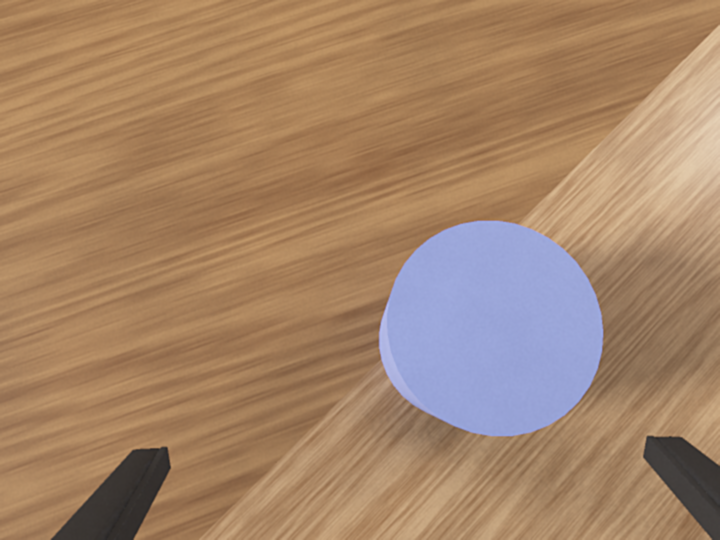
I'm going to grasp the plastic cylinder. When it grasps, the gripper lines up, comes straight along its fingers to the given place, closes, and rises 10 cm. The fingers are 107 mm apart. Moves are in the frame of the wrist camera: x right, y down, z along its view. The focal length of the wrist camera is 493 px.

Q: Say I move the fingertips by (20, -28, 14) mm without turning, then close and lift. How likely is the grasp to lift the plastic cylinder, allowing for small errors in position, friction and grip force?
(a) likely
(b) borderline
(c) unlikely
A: a

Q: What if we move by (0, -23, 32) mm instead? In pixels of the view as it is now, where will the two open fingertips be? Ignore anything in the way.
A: (212, 337) and (580, 329)

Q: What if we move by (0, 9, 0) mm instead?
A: (170, 497) and (643, 486)

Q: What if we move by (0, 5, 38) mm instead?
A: (217, 426) and (572, 417)

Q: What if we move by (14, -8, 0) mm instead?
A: (231, 423) and (704, 412)

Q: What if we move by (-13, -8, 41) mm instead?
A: (179, 379) and (525, 371)

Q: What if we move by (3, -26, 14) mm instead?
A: (202, 333) and (624, 323)

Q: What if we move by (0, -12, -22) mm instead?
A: (123, 436) and (713, 422)
